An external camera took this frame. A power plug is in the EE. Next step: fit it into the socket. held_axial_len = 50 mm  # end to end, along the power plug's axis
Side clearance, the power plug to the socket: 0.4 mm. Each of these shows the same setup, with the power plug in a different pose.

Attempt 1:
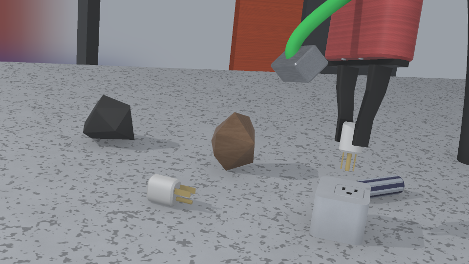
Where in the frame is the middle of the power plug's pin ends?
[346, 170]

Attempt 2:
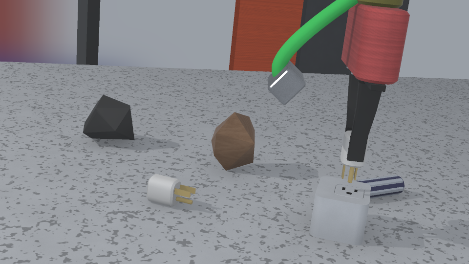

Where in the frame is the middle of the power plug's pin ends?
[349, 180]
